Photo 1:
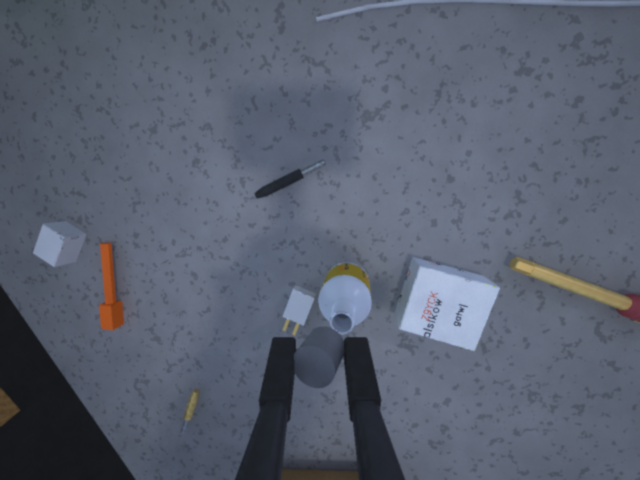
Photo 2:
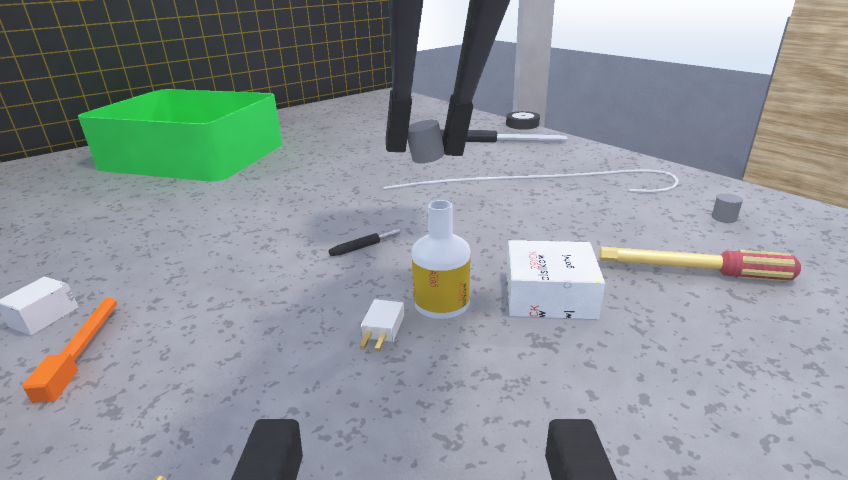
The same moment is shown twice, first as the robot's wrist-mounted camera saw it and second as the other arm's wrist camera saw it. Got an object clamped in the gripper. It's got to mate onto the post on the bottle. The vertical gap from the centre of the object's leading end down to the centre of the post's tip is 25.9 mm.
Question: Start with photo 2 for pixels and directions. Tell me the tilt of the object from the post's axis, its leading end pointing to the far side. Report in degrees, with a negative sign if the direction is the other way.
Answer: 0
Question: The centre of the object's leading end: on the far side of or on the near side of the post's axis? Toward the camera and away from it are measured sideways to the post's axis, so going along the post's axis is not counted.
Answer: far side
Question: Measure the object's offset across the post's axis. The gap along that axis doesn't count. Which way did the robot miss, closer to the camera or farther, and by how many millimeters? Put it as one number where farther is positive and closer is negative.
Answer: +2 mm
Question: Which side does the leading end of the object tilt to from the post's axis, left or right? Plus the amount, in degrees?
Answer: 10 deg right
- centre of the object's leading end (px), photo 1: (326, 344)
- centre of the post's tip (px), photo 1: (341, 323)
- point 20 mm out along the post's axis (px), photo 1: (339, 344)
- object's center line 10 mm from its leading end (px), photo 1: (318, 357)
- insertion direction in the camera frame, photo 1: [0.14, -0.17, 0.97]
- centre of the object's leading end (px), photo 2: (428, 156)
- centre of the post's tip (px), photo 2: (440, 204)
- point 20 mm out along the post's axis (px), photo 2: (439, 169)
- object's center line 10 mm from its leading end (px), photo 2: (424, 138)
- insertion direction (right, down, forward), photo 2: [0.03, 0.88, 0.48]
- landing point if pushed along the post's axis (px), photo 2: (429, 203)
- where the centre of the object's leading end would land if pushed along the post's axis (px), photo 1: (332, 317)
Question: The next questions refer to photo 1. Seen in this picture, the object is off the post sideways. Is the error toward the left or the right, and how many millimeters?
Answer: Toward the left, 5 mm
